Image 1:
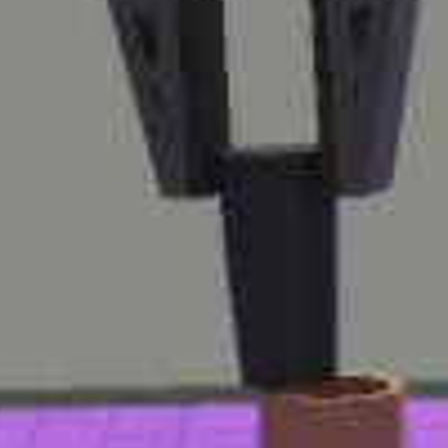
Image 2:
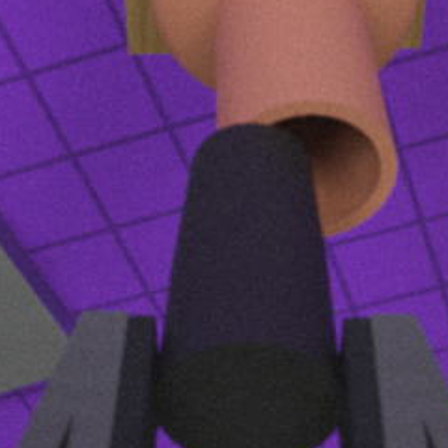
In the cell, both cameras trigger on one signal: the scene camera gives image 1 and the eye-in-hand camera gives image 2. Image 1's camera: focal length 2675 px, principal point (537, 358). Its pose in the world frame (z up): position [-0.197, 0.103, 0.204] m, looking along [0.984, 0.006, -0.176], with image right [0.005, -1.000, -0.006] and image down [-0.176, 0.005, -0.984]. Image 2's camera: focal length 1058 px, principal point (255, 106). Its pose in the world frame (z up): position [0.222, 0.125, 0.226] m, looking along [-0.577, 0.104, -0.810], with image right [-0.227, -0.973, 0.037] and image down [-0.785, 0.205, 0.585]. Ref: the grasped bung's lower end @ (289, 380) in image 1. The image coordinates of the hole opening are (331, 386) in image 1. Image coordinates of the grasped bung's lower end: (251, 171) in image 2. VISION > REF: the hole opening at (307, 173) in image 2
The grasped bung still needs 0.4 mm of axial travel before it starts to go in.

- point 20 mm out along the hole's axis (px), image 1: (328, 236)
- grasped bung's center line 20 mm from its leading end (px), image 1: (280, 230)
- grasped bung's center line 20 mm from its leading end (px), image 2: (249, 310)
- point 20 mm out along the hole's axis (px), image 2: (324, 312)
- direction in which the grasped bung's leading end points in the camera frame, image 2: [0.00, -0.58, 0.81]
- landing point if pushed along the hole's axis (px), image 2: (251, 168)
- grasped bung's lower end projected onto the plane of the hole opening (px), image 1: (289, 383)
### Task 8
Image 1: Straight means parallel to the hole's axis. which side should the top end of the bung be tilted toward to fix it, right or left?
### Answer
right
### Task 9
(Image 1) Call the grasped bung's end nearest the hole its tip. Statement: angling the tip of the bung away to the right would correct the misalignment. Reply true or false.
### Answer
false
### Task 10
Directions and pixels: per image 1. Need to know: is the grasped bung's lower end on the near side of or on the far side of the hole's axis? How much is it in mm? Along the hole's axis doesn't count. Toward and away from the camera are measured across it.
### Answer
far side, 3 mm
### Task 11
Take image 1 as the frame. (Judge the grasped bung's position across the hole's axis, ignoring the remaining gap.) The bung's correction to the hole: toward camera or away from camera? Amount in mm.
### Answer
Toward camera, 3 mm.
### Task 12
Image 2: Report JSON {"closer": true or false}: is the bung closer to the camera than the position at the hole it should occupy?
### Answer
{"closer": true}
